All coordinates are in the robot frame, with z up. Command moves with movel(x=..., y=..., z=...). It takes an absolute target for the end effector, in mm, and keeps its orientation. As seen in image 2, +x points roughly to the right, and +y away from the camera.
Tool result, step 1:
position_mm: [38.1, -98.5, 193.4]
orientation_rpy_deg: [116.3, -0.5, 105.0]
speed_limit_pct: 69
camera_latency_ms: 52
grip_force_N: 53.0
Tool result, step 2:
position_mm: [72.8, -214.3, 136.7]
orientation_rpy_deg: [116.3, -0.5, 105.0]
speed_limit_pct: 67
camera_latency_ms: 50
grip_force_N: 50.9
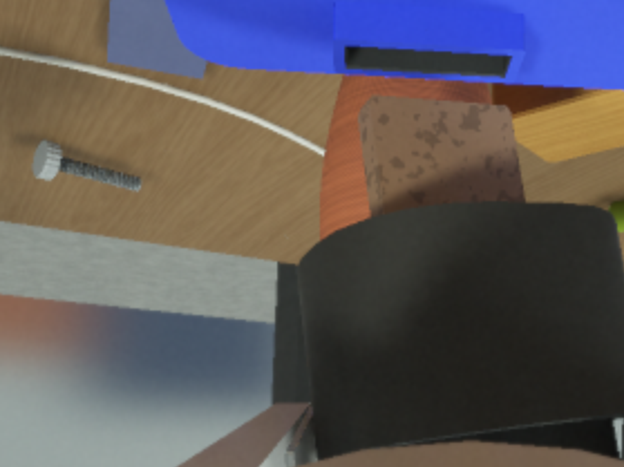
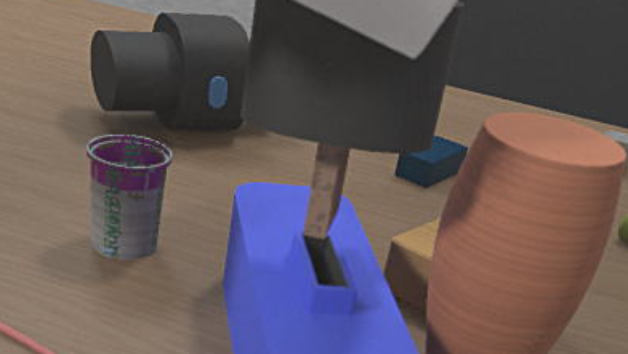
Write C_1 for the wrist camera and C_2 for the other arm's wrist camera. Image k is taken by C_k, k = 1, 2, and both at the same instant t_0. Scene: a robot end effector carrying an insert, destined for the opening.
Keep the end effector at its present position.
movel(x=72.8, y=-214.3, z=136.7)
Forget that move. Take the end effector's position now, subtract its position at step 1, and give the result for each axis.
[34.7, -115.8, -56.7]
